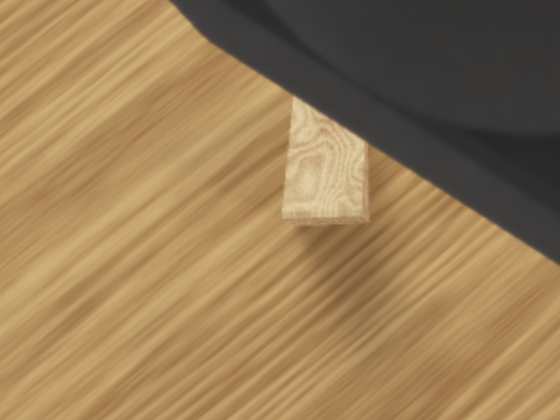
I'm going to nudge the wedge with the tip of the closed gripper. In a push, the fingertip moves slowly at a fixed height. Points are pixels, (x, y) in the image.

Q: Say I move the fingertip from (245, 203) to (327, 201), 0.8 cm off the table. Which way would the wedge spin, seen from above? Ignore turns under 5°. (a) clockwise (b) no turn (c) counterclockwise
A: c
